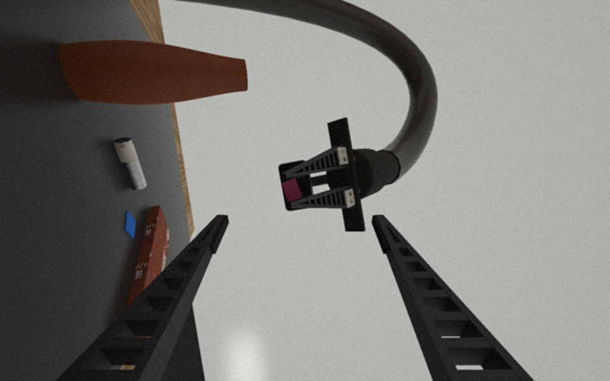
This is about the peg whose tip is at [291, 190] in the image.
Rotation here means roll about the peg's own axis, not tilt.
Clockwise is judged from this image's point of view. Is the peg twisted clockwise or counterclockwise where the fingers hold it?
Counterclockwise
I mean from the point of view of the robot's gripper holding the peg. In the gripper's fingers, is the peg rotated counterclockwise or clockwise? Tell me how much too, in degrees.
11° clockwise
